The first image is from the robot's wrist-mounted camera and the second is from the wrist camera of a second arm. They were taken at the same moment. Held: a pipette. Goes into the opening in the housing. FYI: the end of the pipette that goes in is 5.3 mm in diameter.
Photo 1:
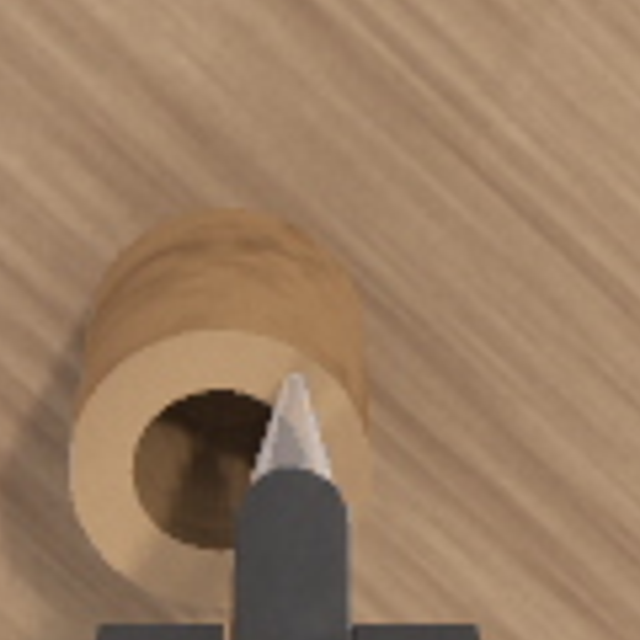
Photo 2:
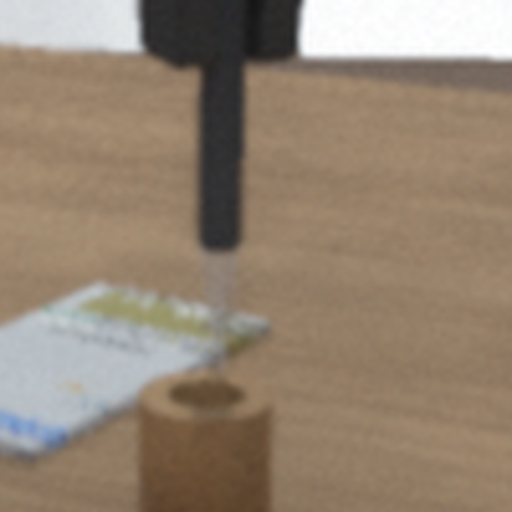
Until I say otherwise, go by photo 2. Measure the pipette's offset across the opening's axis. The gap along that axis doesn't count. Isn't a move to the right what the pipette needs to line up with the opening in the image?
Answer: No
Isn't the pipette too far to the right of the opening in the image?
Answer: Yes
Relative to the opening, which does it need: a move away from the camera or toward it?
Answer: toward
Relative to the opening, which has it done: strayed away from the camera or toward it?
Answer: away
